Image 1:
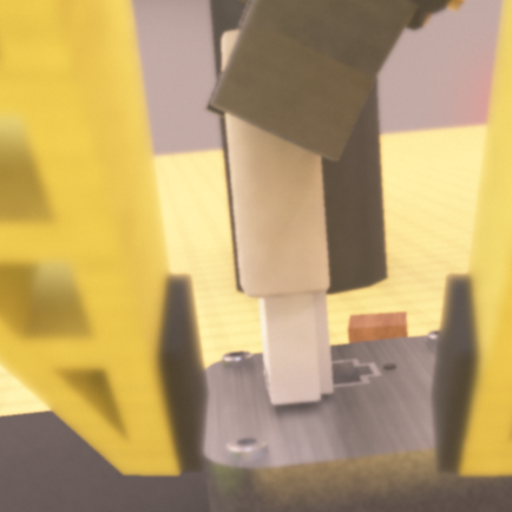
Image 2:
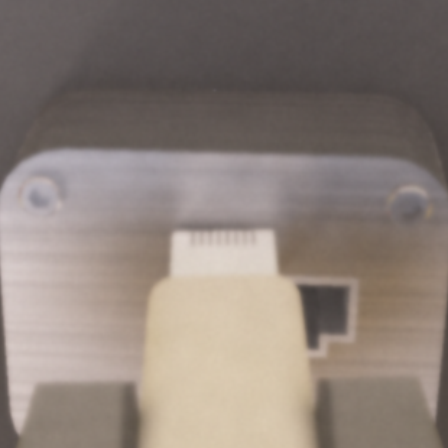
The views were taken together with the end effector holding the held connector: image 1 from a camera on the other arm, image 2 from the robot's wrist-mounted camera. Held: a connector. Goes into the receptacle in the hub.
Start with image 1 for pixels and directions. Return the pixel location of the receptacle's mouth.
(334, 373)
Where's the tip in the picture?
(292, 393)
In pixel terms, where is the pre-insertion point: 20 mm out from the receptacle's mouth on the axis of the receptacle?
(324, 241)
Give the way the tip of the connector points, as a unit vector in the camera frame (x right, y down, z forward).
[0.07, 0.97, 0.24]
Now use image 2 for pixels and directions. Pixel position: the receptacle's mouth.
(299, 309)
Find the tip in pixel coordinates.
(223, 255)
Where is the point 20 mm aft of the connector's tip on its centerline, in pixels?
(225, 343)
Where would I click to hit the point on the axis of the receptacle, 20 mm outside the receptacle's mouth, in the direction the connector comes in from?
(301, 398)
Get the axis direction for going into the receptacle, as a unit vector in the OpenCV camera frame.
[0.06, -0.45, 0.89]
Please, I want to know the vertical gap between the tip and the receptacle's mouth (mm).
0.5
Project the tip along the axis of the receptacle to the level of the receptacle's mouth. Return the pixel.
(223, 253)
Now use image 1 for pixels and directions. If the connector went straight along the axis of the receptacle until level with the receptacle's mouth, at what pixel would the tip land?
(292, 396)
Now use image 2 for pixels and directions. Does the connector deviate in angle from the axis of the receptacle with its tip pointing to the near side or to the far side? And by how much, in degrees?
1° to the near side
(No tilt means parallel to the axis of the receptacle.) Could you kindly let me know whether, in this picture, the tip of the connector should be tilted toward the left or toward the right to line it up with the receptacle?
The tip should be tilted toward the right.
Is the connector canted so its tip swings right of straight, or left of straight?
Left
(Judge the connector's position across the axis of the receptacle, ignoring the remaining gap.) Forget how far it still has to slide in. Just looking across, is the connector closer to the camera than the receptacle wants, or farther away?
closer
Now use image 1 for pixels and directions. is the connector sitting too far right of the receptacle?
no
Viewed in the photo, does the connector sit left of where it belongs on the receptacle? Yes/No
Yes
